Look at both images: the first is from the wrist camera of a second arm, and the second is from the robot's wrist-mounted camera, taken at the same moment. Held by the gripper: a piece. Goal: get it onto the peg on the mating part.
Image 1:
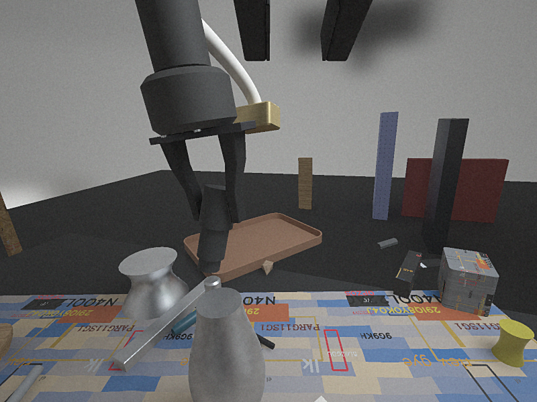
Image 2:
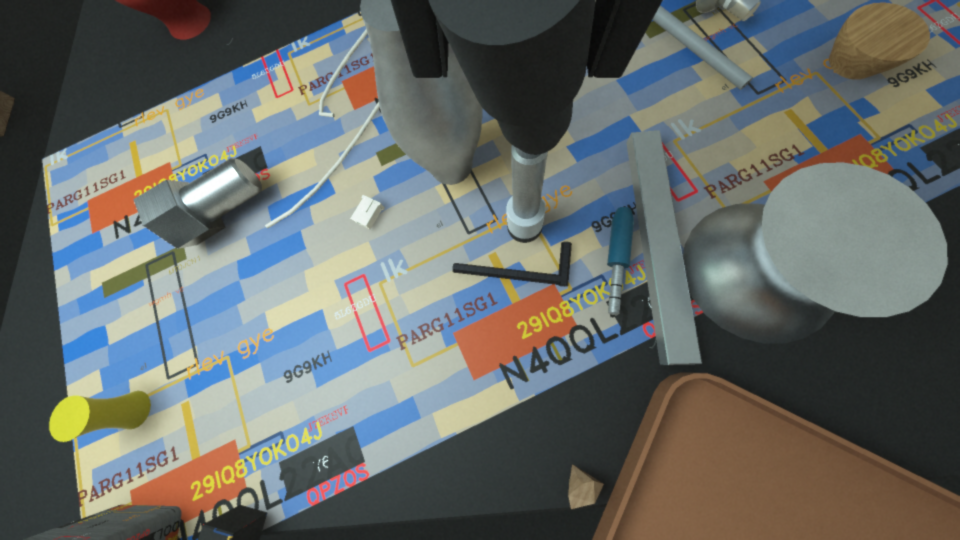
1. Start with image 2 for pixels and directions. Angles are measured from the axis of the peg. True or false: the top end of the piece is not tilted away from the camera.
True
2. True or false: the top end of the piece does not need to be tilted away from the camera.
False
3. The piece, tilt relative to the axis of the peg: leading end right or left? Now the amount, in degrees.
6° right
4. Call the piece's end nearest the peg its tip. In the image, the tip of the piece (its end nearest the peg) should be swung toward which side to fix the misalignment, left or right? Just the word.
left
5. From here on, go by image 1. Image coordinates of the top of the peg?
[211, 279]
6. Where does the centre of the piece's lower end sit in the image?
[208, 268]
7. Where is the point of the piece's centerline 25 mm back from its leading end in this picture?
[212, 242]
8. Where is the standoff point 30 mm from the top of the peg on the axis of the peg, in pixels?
[208, 250]
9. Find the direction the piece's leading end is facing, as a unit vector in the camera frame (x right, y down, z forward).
[-0.19, 0.97, 0.13]
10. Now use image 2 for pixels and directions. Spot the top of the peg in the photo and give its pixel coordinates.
[529, 146]
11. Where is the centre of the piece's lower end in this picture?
[537, 128]
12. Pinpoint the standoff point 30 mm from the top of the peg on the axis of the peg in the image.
[533, 91]
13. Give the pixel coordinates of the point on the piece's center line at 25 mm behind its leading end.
[531, 97]
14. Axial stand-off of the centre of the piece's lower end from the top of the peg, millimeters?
11 mm
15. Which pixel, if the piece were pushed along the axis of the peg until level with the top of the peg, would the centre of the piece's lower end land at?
[535, 145]
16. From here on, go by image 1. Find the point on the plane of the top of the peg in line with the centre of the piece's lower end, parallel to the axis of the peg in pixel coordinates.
[210, 278]
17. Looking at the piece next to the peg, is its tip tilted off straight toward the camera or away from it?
Its tip is tilted off toward the camera.
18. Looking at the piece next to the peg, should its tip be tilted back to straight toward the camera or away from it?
Its tip should be tilted back away from the camera.
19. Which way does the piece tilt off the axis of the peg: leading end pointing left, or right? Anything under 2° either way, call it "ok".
Left
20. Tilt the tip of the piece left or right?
Right
